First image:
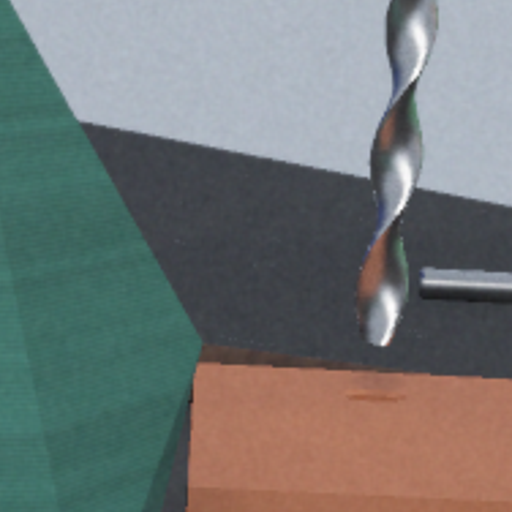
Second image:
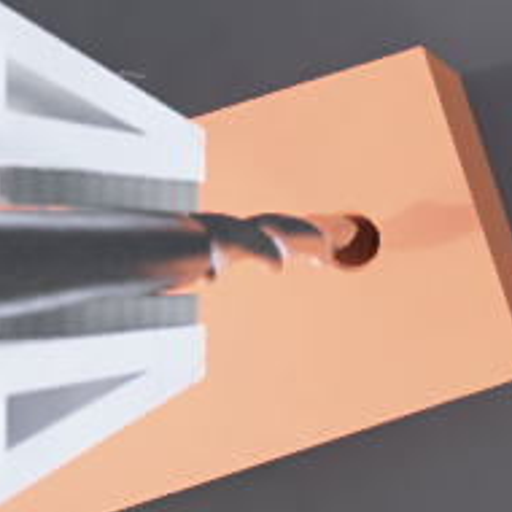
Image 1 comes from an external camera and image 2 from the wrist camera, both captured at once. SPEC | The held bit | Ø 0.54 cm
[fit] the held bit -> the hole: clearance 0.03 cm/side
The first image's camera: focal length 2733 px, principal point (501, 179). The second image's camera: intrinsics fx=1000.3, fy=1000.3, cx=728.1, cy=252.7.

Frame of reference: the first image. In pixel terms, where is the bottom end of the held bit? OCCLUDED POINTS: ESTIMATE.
(375, 341)

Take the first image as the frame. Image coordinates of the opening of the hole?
(372, 395)

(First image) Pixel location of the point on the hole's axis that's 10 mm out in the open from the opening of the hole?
(378, 297)

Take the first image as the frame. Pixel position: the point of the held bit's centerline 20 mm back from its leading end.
(397, 145)

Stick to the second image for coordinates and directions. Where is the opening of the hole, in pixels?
(351, 240)

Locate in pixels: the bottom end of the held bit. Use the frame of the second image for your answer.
(334, 239)

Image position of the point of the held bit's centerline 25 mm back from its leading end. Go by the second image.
(240, 246)

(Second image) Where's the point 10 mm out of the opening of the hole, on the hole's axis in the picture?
(318, 239)

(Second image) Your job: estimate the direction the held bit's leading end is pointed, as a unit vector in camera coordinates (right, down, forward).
[-0.09, -0.04, 1.00]

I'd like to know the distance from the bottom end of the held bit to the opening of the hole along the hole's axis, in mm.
6

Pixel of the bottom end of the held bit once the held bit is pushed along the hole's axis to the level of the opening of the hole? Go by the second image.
(351, 240)

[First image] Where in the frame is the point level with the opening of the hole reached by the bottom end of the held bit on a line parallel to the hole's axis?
(371, 395)

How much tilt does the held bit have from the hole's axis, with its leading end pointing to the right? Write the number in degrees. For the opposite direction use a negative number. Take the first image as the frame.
-3

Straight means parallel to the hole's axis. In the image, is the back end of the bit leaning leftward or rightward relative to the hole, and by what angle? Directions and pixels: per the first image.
Rightward, 3°

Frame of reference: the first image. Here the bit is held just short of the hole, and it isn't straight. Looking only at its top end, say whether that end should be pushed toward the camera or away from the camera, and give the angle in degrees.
Toward the camera, 2°

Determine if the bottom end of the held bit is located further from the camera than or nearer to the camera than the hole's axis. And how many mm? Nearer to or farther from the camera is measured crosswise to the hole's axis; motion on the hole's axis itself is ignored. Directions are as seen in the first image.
0 mm
